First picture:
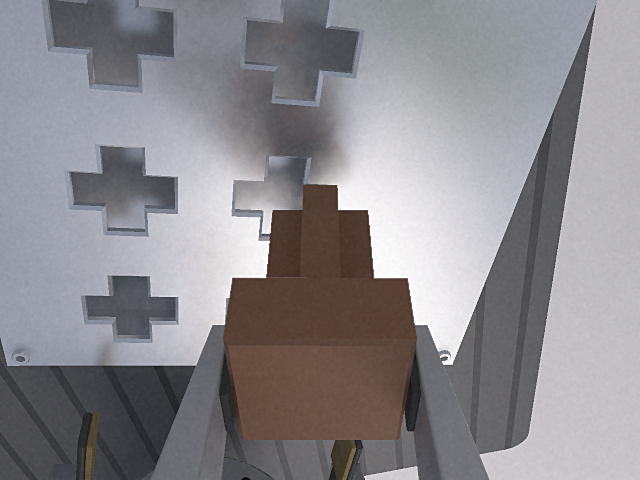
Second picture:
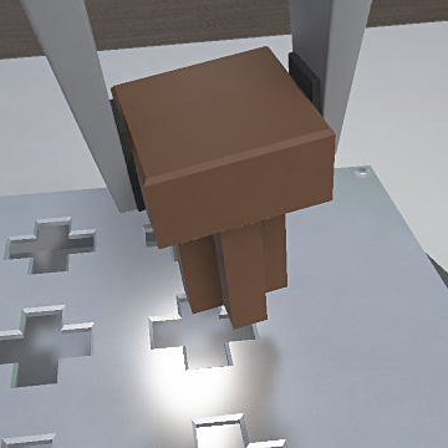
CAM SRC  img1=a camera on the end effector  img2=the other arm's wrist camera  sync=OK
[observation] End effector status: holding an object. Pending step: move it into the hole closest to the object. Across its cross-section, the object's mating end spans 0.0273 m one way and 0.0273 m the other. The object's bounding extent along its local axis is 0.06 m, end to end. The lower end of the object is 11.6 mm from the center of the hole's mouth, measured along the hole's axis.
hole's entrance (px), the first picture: (283, 200)
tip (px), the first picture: (320, 219)
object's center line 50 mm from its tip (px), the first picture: (320, 360)
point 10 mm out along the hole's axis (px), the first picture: (286, 219)
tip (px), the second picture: (235, 291)
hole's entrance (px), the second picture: (202, 327)
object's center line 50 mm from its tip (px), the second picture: (217, 143)
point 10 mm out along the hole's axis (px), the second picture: (201, 302)
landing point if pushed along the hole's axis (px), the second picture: (235, 320)
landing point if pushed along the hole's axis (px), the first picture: (315, 198)

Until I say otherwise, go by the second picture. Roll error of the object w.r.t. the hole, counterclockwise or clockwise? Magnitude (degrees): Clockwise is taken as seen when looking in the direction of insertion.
counterclockwise, 8°

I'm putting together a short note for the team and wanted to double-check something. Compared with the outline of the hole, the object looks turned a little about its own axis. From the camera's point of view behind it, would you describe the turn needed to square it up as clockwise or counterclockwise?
Clockwise

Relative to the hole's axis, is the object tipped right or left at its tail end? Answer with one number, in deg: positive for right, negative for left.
-6

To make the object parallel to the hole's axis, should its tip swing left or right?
left

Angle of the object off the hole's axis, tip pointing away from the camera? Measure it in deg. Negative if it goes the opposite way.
7

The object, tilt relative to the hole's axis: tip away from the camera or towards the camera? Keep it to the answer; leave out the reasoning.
away

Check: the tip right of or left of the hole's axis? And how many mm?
right, 9.4 mm

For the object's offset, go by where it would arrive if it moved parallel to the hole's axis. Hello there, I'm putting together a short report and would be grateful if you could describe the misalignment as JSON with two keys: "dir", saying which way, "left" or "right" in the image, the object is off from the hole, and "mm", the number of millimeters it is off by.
{"dir": "right", "mm": 9.4}

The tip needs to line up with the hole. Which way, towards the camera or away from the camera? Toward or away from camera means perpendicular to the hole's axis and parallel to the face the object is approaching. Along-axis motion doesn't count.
towards

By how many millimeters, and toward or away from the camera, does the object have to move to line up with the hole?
2.9 mm toward the camera.

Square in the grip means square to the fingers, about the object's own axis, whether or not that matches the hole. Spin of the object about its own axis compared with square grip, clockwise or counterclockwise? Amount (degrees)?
0°

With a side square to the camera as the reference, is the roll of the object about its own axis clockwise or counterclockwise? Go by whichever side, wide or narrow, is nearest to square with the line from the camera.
counterclockwise
